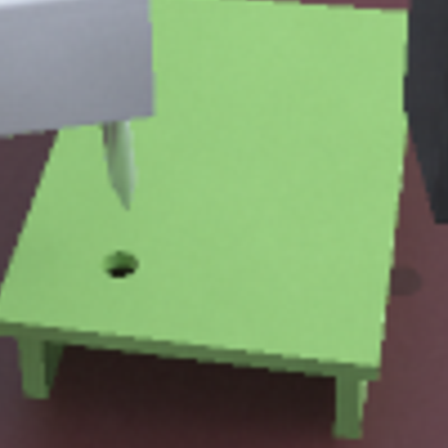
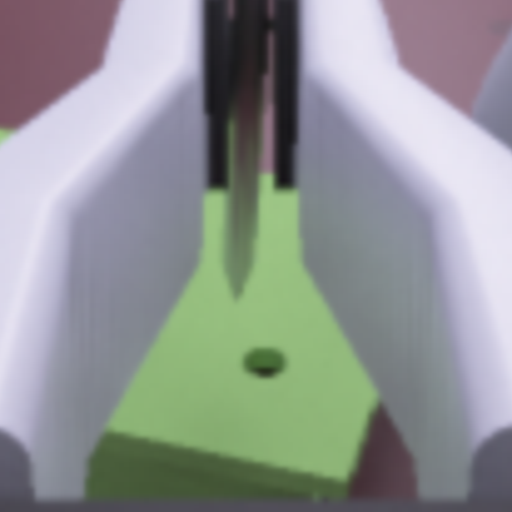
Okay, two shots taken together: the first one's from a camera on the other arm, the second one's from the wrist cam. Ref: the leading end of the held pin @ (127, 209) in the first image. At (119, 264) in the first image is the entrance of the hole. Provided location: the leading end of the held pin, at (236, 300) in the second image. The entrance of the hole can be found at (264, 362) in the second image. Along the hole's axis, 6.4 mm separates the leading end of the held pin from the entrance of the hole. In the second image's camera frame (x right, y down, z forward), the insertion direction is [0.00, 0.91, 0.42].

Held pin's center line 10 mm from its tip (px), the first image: (119, 149)
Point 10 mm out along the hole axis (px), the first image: (115, 203)
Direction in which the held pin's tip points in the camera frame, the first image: [0.09, 0.80, 0.60]
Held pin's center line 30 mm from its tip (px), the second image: (250, 39)
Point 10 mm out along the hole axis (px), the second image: (265, 279)
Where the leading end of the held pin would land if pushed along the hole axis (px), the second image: (236, 352)
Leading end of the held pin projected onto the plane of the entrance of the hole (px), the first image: (129, 247)

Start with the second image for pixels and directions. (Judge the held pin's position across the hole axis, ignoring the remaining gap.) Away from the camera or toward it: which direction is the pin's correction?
Toward the camera.

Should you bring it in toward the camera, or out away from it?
In toward the camera

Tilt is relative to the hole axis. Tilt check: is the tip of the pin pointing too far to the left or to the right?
left

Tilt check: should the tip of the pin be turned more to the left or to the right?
right

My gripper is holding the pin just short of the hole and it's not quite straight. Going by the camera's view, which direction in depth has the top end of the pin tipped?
Toward the camera

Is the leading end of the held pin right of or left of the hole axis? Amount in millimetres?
Left, 3 mm

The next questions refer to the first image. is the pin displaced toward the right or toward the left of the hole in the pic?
toward the right
